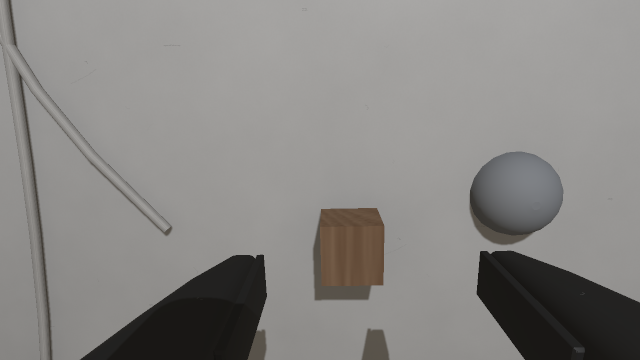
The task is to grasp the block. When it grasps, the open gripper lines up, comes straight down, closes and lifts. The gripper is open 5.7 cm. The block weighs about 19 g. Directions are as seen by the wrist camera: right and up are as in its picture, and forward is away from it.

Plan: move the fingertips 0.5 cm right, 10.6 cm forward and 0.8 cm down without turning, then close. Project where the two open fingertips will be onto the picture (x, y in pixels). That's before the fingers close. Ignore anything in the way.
(303, 239) and (402, 237)

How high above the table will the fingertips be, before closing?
0.7 cm

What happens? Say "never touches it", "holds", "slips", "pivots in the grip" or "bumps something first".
holds

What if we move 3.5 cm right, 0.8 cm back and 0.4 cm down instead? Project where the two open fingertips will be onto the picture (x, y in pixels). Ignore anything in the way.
(399, 300) and (635, 297)

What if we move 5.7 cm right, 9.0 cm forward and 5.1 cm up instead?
(398, 133) and (508, 130)

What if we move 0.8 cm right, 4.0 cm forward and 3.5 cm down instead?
(302, 338) and (451, 337)

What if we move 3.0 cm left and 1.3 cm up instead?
(156, 229) and (366, 225)

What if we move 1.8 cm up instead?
(265, 208) and (477, 203)
